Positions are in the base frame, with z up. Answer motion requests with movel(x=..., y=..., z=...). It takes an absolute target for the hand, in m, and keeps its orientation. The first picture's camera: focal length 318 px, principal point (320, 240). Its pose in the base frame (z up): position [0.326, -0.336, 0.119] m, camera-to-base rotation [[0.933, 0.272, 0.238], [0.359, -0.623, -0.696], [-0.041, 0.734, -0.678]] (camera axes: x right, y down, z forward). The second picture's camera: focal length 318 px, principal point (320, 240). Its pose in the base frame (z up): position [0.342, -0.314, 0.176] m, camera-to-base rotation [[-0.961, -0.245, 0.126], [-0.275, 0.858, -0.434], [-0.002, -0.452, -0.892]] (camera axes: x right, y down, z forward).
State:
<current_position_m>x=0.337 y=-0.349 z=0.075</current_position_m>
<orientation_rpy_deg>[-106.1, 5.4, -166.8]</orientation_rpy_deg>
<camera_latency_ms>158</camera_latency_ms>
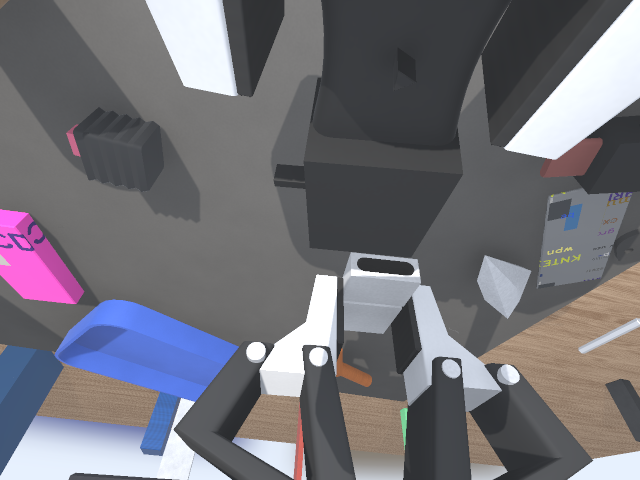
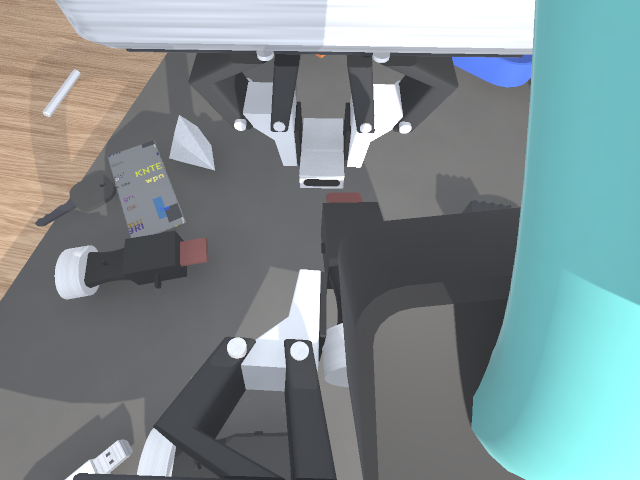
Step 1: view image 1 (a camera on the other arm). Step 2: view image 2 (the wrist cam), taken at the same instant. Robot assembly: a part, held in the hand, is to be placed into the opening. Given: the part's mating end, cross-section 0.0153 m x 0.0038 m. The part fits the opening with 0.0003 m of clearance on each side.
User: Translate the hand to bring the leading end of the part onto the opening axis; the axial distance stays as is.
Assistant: movel(x=0.346, y=-0.347, z=0.077)
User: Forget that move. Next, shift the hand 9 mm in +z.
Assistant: movel(x=0.337, y=-0.349, z=0.084)
